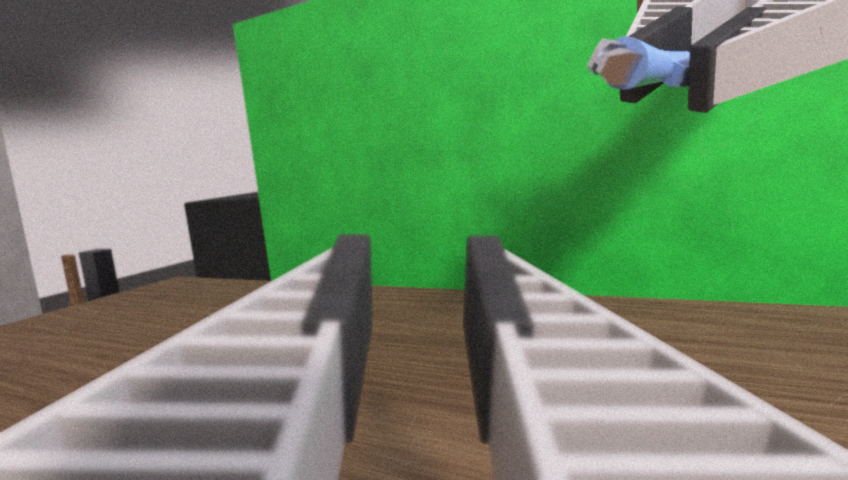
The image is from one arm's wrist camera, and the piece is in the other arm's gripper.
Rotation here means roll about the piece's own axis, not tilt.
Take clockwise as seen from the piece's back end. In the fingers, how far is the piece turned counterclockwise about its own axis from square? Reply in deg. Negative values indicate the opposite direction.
21
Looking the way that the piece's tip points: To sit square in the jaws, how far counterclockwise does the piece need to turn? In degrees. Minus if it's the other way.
-21
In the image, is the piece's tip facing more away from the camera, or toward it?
Toward
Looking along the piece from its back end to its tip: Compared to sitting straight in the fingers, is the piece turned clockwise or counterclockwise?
Counterclockwise
